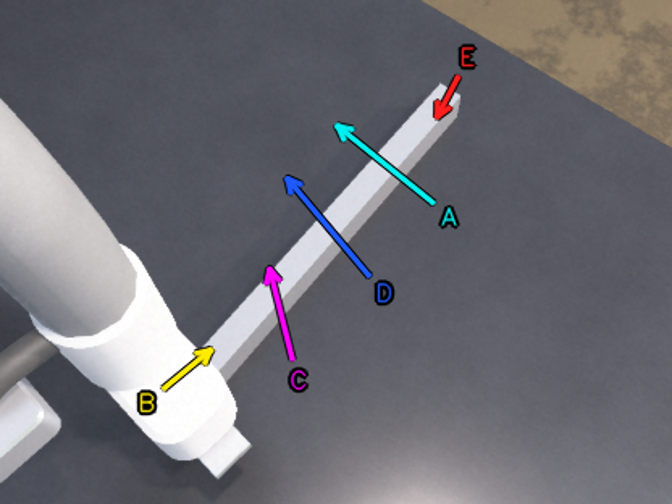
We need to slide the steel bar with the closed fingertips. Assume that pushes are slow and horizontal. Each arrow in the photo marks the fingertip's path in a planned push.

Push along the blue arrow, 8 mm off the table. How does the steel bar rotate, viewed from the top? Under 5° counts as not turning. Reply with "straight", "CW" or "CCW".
CW
